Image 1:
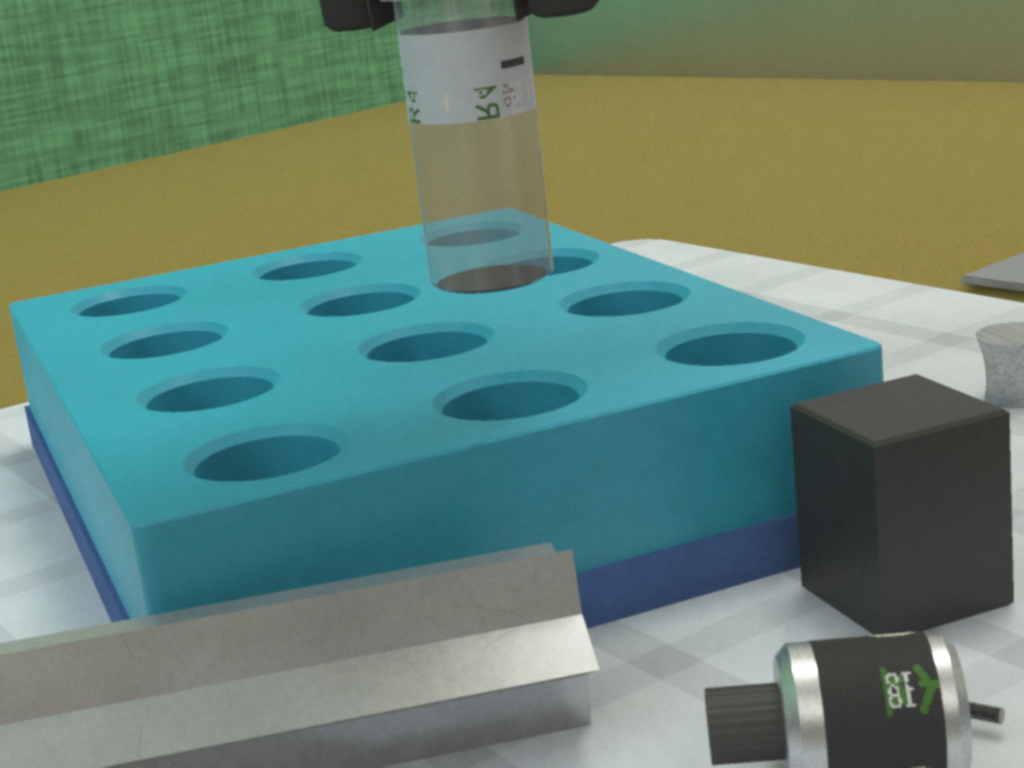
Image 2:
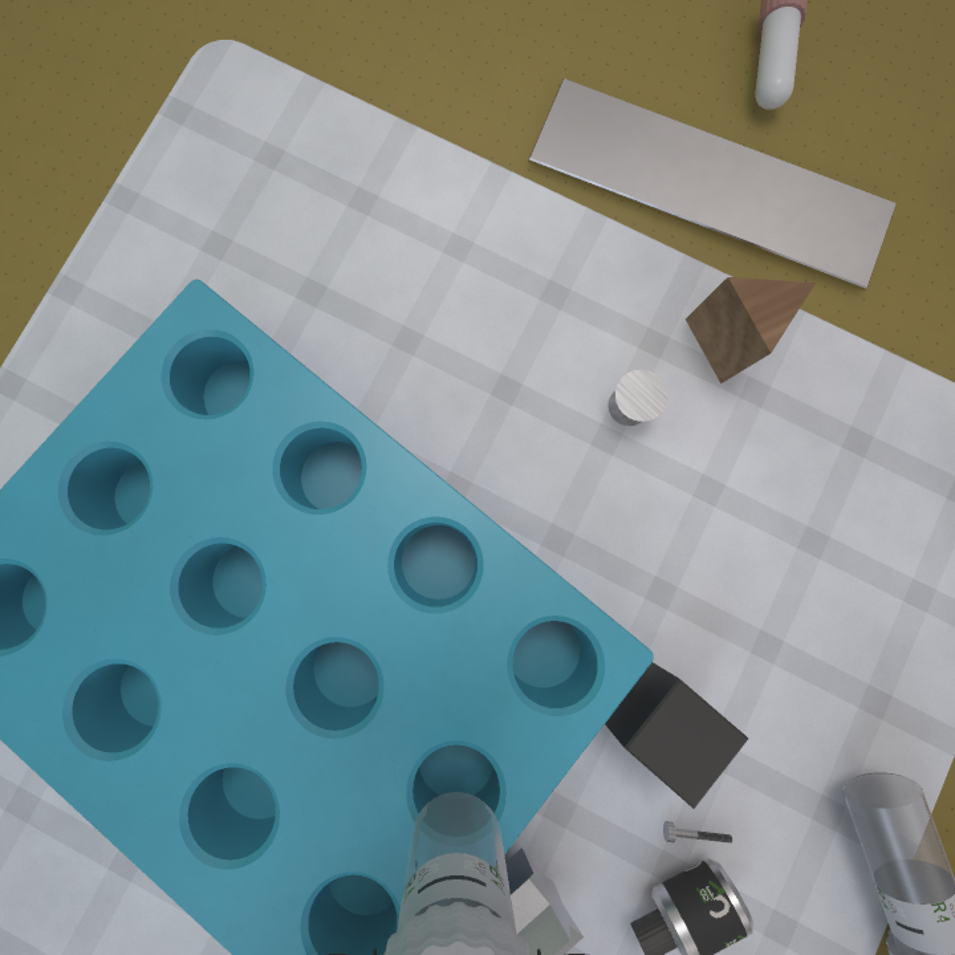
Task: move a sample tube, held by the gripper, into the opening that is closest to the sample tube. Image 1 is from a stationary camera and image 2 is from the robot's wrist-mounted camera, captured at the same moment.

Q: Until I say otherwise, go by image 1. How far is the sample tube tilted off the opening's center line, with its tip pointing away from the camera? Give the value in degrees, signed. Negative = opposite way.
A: 0
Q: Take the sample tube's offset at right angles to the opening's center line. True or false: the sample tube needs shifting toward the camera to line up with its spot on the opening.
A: False
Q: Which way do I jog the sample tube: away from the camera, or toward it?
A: away
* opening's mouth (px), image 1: [509, 394]
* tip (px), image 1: [492, 278]
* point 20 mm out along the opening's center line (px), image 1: [499, 303]
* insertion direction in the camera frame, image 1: [0.11, 0.95, 0.30]
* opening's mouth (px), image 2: [456, 793]
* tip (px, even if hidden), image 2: [456, 837]
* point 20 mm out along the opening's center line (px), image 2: [456, 821]
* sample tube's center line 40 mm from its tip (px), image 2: [456, 928]
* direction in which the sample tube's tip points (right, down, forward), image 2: [0.00, 0.11, 0.99]
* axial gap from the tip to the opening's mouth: 25.8 mm
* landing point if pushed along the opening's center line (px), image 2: [456, 798]
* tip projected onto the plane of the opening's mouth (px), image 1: [506, 397]
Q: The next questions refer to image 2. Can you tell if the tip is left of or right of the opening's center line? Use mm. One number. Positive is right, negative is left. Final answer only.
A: 0.1
